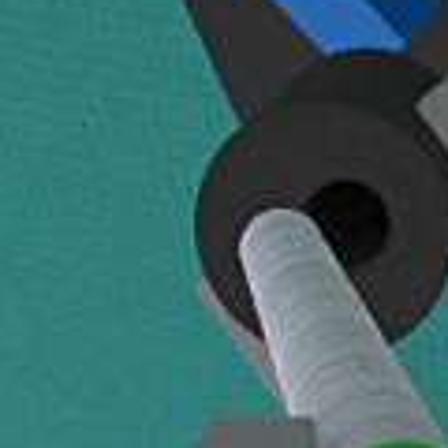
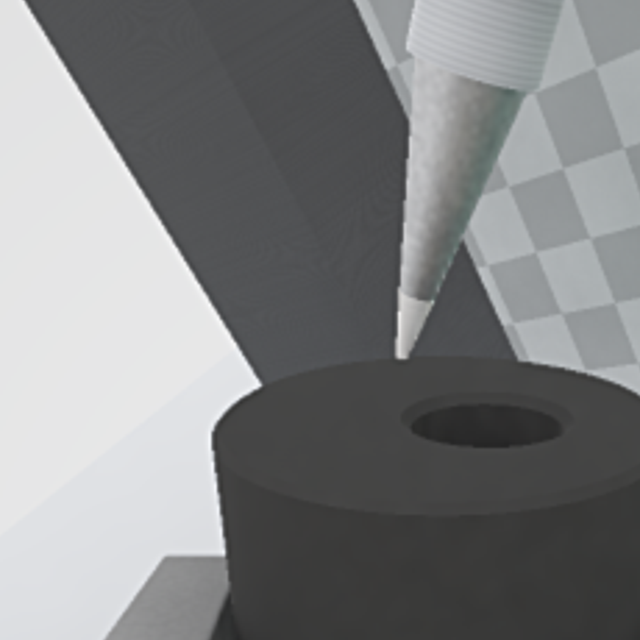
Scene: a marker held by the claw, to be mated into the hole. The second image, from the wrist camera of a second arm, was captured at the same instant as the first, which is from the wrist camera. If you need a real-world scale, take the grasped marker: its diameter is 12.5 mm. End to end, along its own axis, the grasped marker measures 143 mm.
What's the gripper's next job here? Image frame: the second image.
Swing the marker's tail end 15 deg to the left and 7 deg further from the camera, pivoting on its leading end. Shift the marker 9 mm to the right and 10 mm nearer to the camera. Then guide it straight in.
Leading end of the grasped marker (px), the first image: [266, 215]
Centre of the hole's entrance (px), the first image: [345, 225]
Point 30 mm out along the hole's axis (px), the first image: [317, 276]
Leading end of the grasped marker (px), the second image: [401, 356]
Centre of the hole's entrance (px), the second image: [487, 417]
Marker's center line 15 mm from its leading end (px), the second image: [437, 213]
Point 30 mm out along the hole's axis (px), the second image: [495, 70]
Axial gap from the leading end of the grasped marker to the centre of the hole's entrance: 3 mm
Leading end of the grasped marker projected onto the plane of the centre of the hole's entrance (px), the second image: [402, 388]
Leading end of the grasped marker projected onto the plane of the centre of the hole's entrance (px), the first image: [270, 210]
